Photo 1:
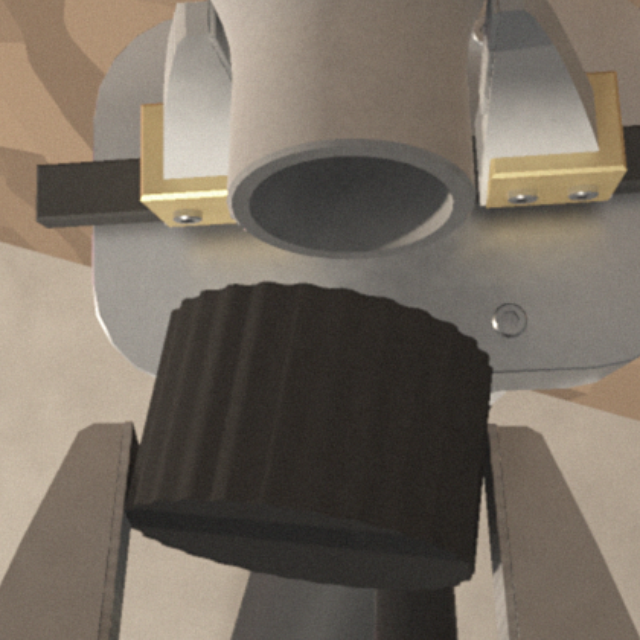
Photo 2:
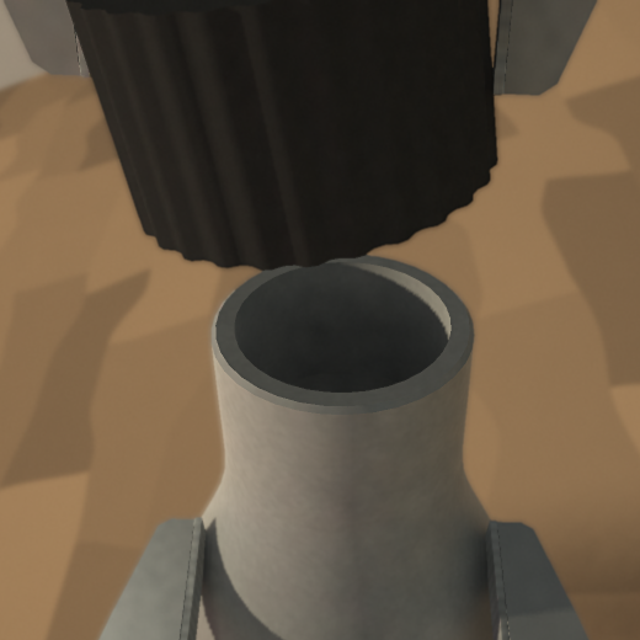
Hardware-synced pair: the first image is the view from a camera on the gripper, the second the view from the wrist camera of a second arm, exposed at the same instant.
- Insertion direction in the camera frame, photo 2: [0.01, 0.79, 0.61]
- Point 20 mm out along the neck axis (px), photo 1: (353, 442)
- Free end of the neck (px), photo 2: (342, 321)
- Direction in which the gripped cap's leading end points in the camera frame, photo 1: [0.15, -0.88, 0.45]
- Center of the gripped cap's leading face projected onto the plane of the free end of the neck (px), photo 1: (329, 207)

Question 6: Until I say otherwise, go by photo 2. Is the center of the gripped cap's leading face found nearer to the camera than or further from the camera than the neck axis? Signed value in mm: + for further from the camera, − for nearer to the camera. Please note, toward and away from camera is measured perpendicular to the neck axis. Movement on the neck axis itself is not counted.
0.4

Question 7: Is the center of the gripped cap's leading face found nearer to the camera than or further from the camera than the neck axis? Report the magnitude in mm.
Further, 0.4 mm

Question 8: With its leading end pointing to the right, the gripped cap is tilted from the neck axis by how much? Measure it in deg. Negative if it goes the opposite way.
9

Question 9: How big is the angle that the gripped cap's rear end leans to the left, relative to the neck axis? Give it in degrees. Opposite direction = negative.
9
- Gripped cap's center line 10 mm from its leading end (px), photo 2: (288, 29)
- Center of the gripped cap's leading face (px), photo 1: (329, 352)

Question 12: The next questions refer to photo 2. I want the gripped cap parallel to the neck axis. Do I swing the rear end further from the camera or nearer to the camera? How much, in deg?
Nearer, 2°

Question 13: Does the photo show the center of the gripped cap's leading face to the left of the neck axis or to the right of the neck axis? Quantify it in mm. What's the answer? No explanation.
Left, 1.8 mm

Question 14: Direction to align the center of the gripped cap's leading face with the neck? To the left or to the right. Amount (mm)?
Right, 1.8 mm
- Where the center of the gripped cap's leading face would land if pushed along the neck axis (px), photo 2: (320, 318)
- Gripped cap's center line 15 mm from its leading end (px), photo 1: (297, 546)
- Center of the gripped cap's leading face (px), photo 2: (315, 171)
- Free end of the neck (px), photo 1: (350, 208)

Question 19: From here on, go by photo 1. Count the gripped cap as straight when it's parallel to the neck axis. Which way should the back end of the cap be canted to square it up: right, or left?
It should be canted right.

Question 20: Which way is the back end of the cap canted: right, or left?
It's canted left.

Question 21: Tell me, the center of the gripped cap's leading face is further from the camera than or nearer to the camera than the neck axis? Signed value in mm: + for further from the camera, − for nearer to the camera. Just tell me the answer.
-0.2
